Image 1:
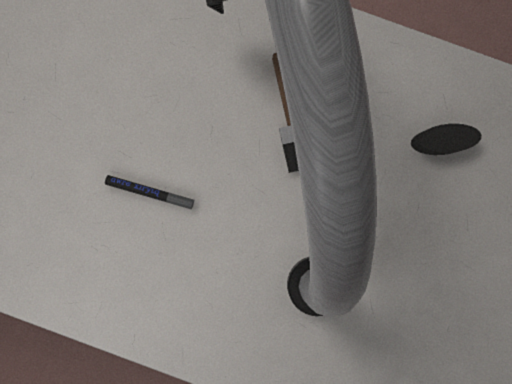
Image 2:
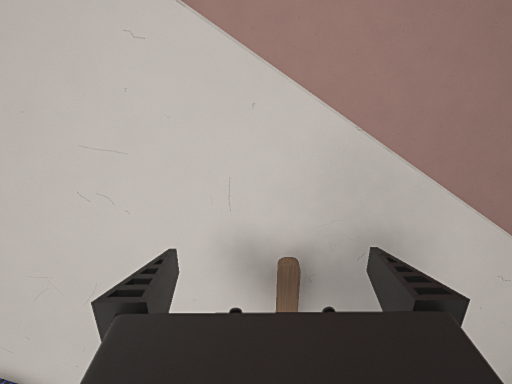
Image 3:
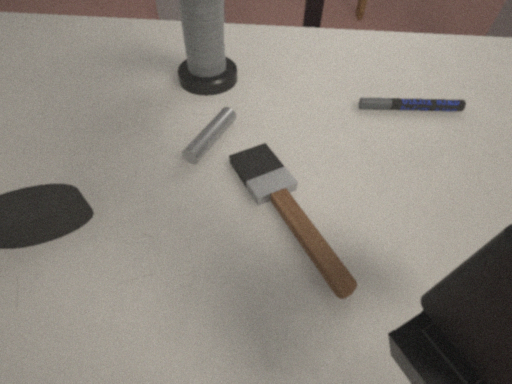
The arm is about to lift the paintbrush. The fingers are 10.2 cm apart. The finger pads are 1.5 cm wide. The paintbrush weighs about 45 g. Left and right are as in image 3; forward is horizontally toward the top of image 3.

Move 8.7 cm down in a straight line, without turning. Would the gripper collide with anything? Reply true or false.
true
